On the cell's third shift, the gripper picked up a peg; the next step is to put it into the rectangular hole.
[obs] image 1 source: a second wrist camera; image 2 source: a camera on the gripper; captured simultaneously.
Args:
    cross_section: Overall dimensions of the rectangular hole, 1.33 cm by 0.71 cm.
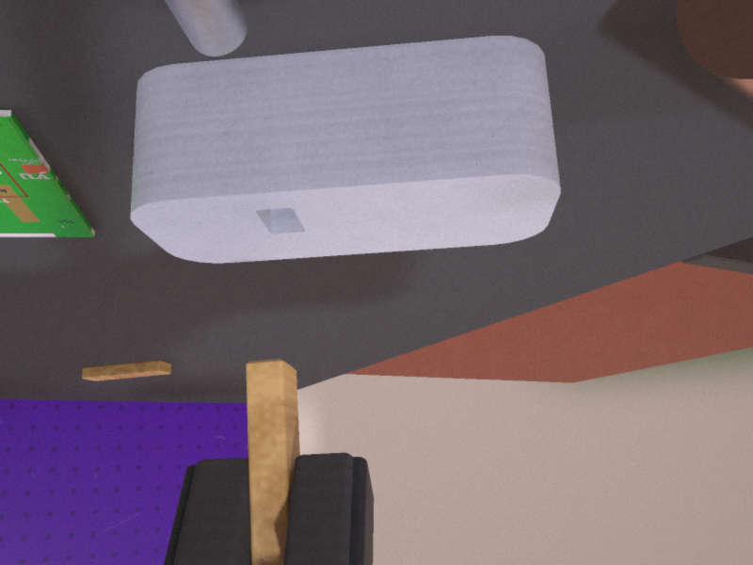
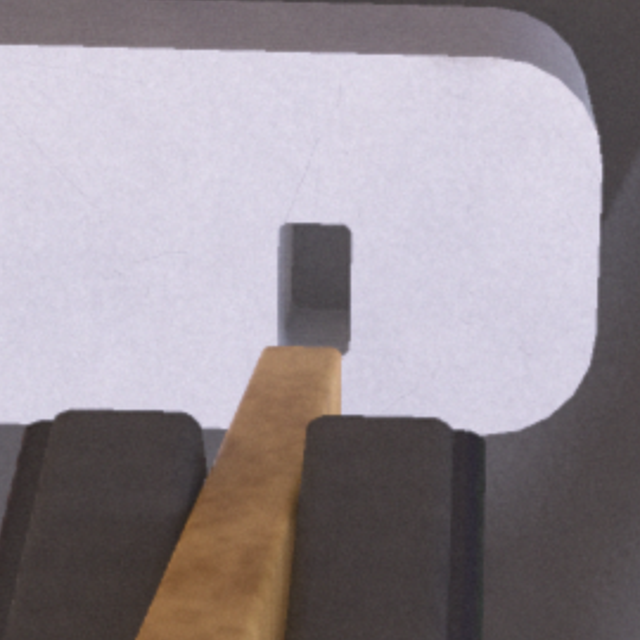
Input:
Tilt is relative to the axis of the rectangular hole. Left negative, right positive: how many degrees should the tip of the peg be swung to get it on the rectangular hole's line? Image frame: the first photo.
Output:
2°
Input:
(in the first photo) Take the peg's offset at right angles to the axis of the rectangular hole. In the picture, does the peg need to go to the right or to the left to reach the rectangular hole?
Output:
It needs to go to the right.
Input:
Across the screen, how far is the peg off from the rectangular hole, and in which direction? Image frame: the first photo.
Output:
1.9 mm to the left
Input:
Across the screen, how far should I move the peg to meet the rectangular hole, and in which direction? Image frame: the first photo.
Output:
1.9 mm to the right
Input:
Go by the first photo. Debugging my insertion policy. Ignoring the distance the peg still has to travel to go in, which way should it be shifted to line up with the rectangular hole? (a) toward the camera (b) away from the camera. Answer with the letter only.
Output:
b
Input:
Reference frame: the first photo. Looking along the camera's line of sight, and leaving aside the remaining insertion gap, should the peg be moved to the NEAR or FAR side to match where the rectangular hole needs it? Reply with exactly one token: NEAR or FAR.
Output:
FAR
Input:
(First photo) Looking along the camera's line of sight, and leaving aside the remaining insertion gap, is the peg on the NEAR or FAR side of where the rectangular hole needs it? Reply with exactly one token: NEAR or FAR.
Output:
NEAR
